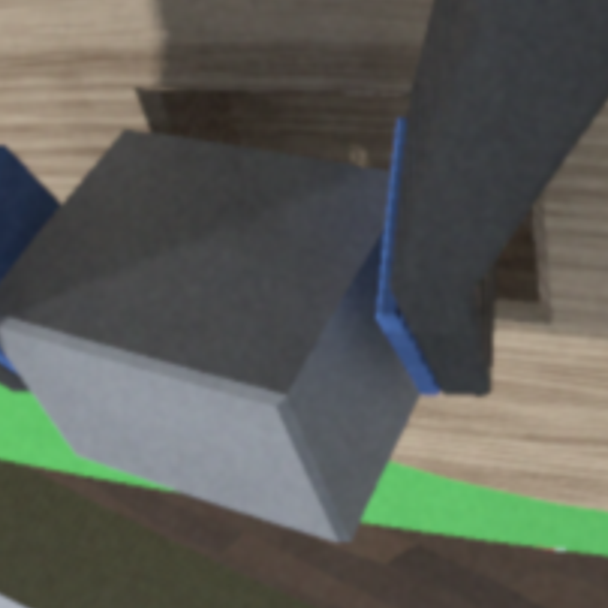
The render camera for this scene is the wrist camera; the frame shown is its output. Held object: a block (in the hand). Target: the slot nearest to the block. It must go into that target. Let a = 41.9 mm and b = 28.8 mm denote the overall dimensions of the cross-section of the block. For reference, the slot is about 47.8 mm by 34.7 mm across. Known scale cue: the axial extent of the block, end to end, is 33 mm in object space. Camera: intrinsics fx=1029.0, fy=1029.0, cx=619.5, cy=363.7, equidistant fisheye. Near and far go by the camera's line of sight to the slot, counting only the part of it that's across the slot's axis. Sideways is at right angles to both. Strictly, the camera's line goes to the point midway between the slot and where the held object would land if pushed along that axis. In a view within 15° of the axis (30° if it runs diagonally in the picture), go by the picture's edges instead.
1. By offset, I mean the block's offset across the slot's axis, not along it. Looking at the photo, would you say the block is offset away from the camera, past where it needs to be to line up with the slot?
Yes
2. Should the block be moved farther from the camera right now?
No
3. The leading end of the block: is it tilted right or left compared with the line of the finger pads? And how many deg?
right, 16 degrees
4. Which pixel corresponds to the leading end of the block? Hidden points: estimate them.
(288, 229)
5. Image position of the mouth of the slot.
(348, 209)
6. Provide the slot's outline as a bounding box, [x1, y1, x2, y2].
[151, 99, 537, 314]
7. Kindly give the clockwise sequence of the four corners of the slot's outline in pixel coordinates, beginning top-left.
(151, 99), (519, 114), (537, 314), (223, 283)
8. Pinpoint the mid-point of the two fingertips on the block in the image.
(239, 307)
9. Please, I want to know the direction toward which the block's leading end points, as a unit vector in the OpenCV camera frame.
[0.27, -0.76, 0.59]
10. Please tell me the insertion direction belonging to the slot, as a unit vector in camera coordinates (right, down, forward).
[0.13, -0.78, 0.61]
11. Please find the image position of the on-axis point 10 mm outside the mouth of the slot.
(324, 265)
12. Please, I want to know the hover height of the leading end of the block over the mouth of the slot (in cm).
0.43 cm
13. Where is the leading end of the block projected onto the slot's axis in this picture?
(338, 232)
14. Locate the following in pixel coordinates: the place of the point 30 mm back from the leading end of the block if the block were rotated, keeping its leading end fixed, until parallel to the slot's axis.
(203, 420)
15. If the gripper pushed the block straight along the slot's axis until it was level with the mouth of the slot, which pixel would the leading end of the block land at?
(299, 206)
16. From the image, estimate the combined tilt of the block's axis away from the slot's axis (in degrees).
8 degrees
